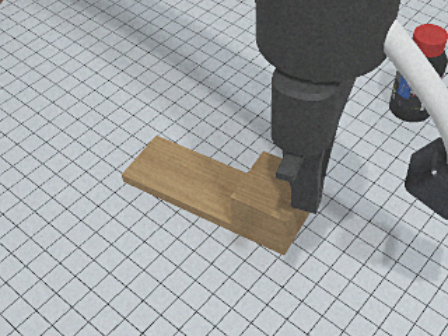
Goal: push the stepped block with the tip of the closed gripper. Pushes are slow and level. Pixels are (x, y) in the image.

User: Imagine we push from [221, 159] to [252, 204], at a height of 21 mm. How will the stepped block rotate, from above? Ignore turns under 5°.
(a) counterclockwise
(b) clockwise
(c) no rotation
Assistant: c
